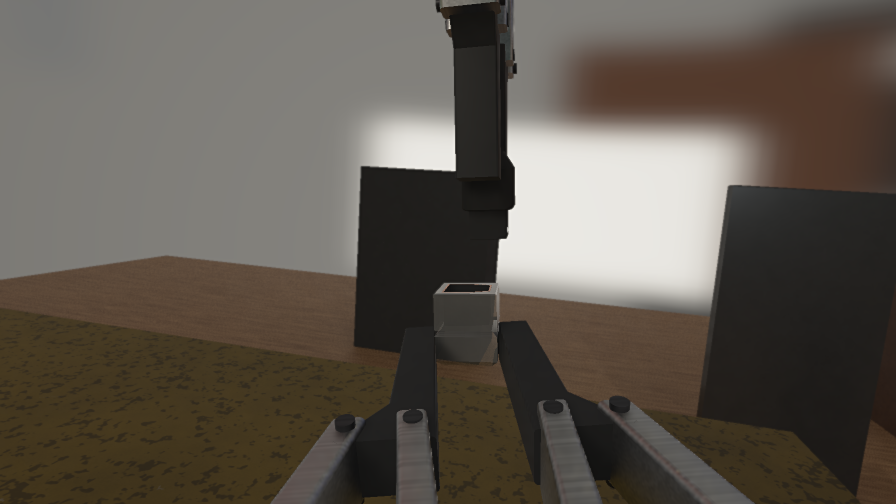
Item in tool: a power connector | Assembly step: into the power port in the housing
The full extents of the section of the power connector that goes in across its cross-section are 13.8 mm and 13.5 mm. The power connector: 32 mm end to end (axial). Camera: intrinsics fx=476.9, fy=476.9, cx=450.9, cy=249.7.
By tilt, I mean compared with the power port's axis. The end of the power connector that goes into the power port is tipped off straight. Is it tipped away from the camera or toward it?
away
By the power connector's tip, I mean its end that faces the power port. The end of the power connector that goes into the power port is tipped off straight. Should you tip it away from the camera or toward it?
toward
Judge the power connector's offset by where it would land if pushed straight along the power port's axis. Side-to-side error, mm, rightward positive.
8.4 mm
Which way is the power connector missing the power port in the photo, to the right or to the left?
It's missing it to the right.
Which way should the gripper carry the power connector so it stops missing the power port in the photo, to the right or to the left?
It should carry it to the left.
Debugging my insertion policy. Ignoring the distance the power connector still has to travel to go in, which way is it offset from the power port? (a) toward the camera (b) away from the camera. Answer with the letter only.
b
